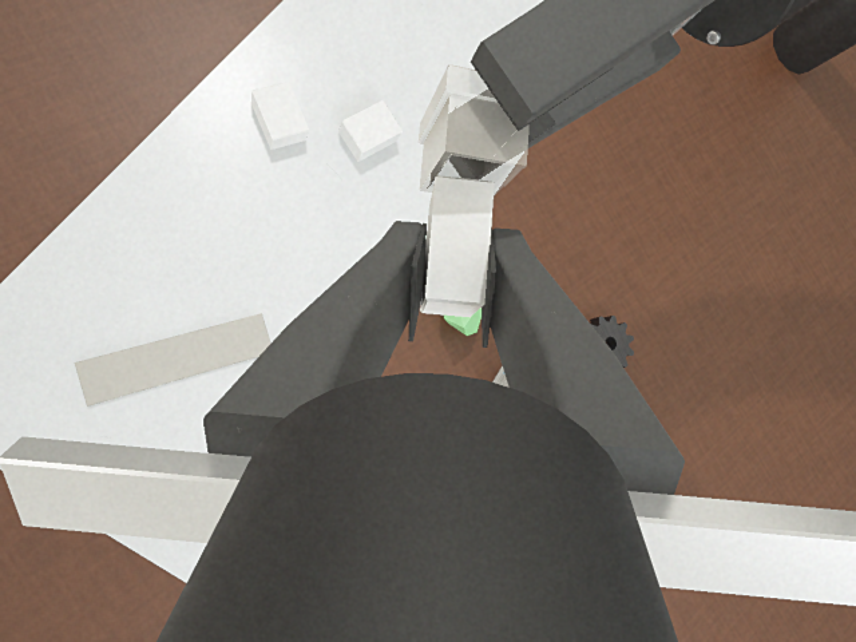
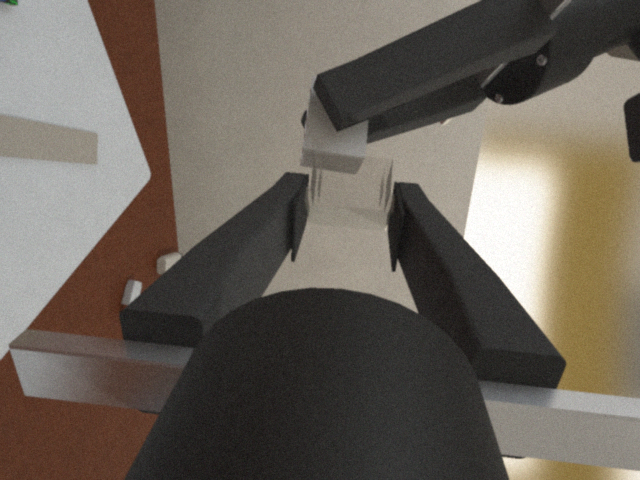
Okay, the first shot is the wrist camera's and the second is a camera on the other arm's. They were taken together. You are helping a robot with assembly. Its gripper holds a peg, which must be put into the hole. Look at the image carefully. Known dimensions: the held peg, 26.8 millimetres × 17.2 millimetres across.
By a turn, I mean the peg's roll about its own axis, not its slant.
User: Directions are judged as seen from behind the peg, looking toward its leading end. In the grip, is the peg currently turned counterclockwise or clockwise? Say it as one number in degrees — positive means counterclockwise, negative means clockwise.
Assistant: -5.5

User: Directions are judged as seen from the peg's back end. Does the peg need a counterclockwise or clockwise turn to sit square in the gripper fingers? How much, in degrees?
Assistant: Counterclockwise, 5.5 degrees
